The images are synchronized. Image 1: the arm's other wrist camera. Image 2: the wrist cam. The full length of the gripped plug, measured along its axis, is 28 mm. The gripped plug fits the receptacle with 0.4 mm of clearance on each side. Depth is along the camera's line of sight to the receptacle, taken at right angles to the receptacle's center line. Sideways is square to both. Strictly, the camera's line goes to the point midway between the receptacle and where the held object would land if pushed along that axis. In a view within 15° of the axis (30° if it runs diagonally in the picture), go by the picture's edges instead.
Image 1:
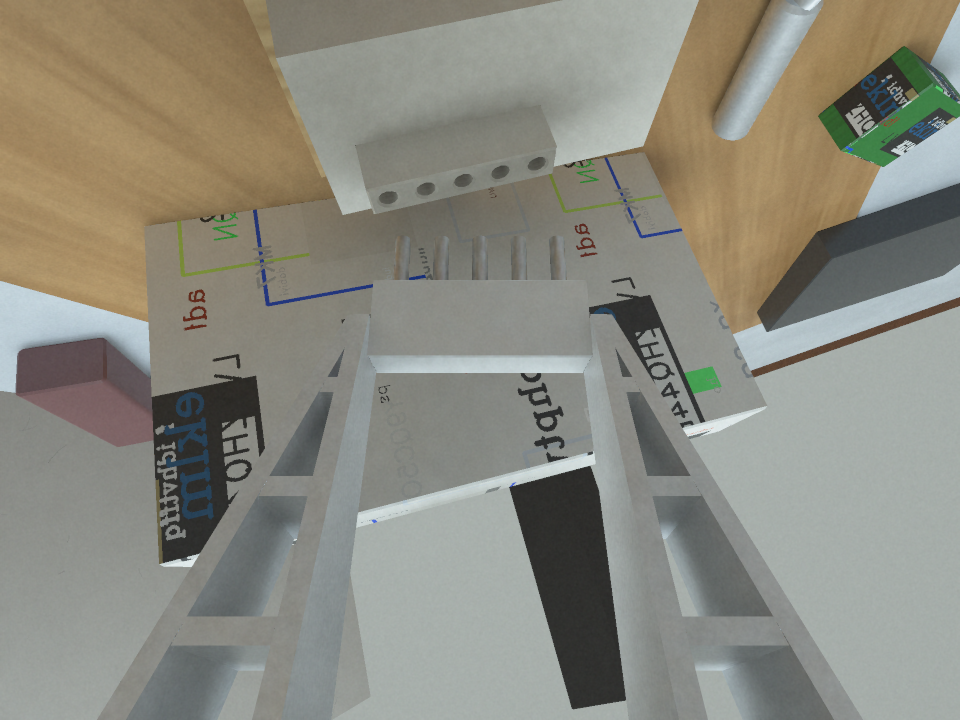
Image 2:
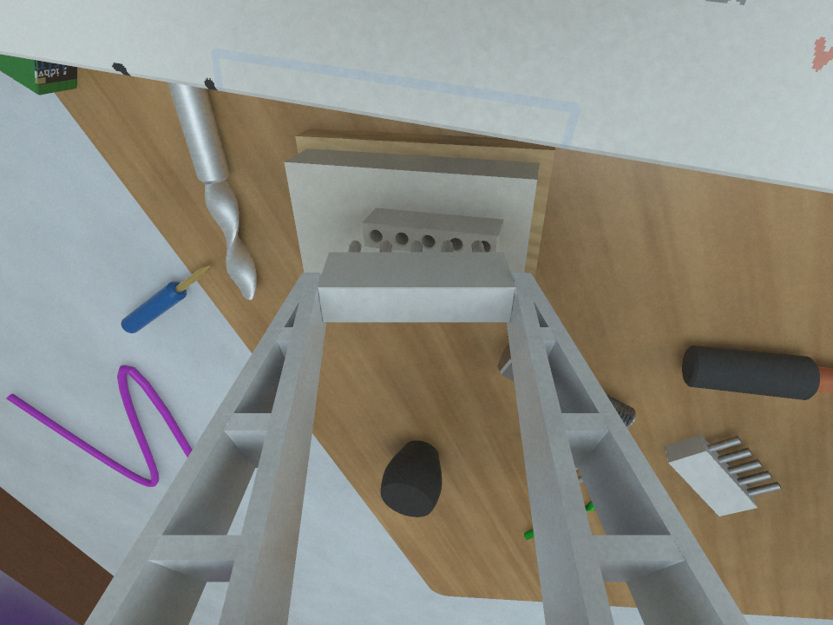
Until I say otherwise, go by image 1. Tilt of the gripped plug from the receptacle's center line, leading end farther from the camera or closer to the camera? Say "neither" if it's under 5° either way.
neither
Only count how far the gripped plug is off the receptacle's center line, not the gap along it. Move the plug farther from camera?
No
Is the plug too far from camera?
Yes
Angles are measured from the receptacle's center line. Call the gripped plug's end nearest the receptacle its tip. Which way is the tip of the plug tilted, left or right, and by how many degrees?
Right, 15 degrees
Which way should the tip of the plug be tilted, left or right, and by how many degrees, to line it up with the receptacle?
Left, 15 degrees
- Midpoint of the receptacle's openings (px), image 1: (464,182)
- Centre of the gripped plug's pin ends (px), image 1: (480,239)
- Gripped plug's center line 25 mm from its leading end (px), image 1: (480,350)
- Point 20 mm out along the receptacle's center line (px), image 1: (489,262)
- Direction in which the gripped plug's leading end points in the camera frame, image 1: [0.00, -0.93, 0.36]
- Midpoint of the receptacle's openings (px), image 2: (427,242)
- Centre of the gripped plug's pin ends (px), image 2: (416,245)
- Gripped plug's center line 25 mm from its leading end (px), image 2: (416,298)
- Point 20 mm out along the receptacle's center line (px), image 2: (409,276)
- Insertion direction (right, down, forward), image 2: [0.26, -0.55, 0.79]
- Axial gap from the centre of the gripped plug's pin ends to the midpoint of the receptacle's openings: 11.6 mm
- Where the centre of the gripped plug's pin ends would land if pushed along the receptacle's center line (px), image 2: (427,228)
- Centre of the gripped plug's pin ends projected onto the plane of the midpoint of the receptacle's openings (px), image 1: (466,195)
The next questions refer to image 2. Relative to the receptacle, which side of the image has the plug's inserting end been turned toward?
Left
